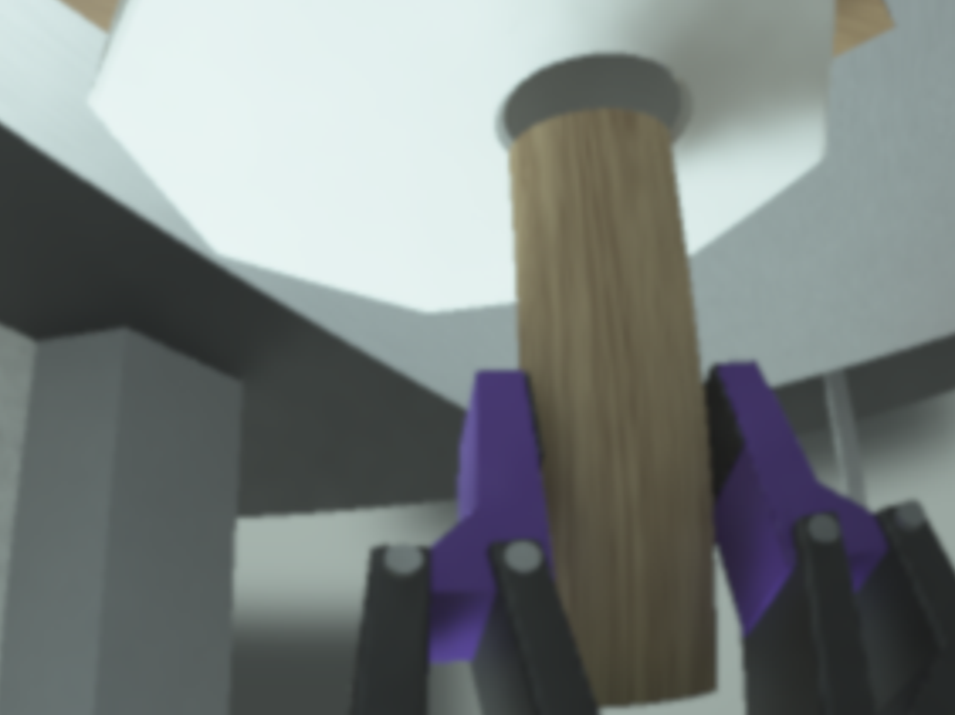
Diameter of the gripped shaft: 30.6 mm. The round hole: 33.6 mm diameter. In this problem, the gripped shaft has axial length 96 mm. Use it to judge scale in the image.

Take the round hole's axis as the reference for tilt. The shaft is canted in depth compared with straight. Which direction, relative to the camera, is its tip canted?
Toward the camera
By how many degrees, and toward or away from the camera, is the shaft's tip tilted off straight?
8 degrees, toward the camera.
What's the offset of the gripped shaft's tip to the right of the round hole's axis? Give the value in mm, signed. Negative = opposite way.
-1.5
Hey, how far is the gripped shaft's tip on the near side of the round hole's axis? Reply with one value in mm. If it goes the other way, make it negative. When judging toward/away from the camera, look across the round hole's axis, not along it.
-4.7
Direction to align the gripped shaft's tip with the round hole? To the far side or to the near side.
Near side
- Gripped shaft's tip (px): (589, 151)
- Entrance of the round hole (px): (594, 120)
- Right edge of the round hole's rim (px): (683, 107)
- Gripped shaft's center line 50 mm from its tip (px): (612, 420)
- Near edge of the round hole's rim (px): (586, 60)
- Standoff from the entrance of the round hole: 3.4 mm
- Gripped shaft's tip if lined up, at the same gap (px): (596, 135)
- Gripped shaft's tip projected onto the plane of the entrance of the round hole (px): (587, 136)
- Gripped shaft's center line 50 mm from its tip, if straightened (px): (610, 409)
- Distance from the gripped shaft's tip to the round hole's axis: 4.9 mm
